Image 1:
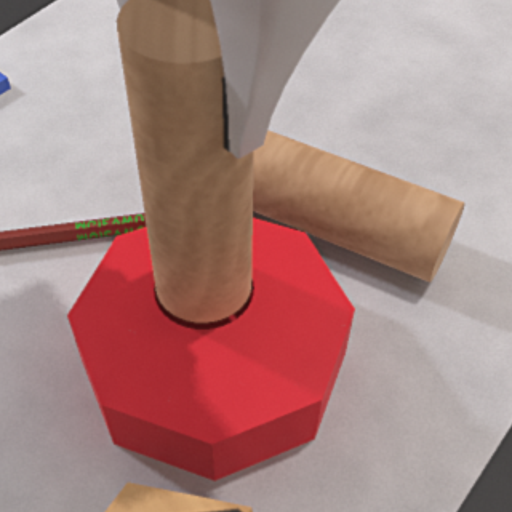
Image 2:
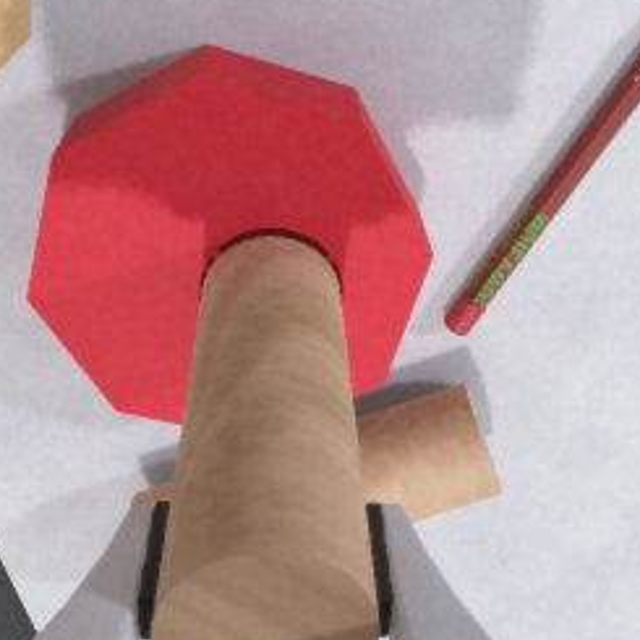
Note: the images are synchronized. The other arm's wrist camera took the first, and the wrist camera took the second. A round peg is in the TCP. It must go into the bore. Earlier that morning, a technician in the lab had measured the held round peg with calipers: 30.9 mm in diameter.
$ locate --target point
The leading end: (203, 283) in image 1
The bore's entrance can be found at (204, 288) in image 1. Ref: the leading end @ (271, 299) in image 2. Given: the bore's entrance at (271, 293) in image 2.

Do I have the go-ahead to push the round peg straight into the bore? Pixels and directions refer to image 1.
Yes. It's lined up and straight, so push it straight in.
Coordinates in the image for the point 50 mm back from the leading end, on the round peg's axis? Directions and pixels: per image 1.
(196, 169)
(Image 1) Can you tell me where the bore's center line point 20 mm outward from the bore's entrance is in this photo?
(201, 248)
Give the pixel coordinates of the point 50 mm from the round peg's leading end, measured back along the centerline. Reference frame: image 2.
(269, 434)
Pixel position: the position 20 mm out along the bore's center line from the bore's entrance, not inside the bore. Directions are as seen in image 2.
(270, 339)
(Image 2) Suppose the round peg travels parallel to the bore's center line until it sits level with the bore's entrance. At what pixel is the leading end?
(271, 293)
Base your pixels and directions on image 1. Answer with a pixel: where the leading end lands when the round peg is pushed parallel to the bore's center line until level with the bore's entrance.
(204, 288)
